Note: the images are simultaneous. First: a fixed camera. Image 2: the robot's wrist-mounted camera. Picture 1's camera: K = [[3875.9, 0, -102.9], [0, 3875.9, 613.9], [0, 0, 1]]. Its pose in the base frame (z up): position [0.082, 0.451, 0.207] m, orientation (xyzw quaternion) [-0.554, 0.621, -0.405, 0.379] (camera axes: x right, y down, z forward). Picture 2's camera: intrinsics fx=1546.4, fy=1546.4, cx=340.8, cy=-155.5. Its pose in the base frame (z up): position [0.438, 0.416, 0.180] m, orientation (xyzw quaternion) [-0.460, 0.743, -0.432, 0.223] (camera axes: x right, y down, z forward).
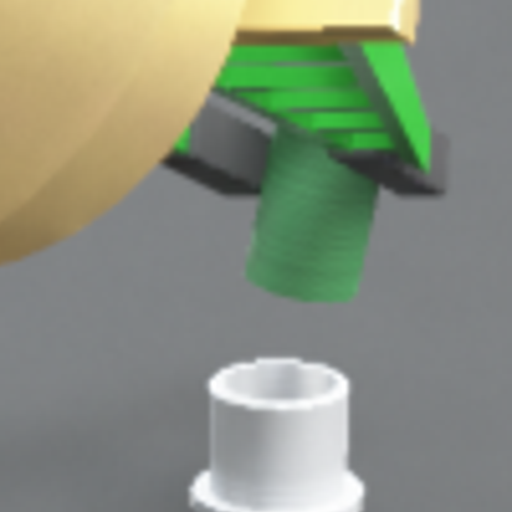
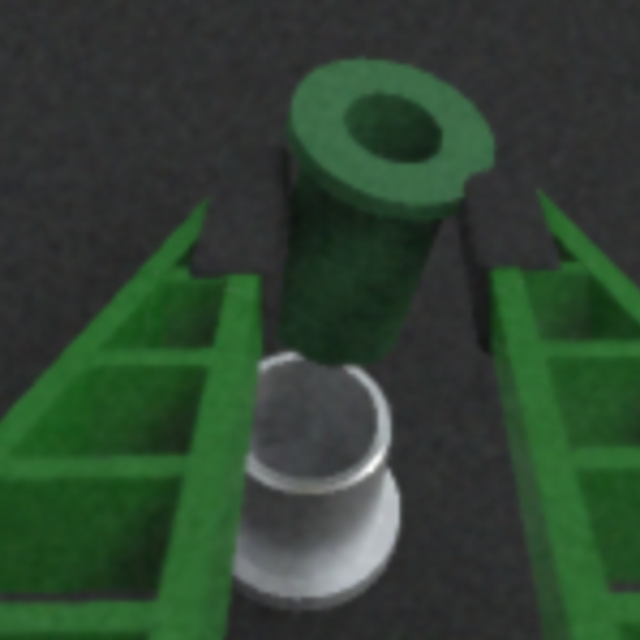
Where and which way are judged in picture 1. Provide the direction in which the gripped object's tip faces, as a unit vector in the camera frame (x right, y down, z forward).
[-0.15, 0.89, 0.42]
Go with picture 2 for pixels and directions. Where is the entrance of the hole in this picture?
(307, 416)
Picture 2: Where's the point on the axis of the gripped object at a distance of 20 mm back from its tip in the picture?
(383, 156)
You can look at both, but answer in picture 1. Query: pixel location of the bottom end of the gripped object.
(300, 281)
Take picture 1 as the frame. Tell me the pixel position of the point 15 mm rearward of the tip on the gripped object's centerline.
(325, 164)
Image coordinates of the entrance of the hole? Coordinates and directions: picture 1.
(279, 382)
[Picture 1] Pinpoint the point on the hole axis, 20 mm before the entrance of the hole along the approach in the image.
(282, 224)
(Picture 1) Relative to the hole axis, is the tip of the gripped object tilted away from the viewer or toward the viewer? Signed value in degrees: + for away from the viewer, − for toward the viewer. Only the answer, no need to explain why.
1.6
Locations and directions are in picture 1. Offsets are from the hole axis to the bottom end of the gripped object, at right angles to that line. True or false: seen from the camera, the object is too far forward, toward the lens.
False
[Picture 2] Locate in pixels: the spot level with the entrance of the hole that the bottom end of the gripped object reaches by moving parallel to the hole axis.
(323, 392)
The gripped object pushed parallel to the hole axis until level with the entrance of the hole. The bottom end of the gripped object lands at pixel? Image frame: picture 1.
(298, 376)
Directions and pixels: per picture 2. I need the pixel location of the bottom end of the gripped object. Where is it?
(331, 309)
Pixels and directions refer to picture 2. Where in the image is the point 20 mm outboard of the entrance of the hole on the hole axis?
(319, 275)
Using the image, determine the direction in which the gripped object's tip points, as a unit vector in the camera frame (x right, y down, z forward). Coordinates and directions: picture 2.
[-0.24, 0.84, 0.49]
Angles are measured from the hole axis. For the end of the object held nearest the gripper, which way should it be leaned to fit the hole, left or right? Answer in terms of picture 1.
left
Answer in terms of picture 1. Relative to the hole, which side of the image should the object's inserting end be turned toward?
Right
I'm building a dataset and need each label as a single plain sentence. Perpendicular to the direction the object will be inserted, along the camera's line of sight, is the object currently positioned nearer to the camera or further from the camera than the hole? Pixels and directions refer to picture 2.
It is positioned further from the camera.
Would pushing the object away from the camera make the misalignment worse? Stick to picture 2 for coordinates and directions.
Yes
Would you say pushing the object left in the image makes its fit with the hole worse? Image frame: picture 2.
No
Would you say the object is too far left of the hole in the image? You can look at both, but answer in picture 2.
No
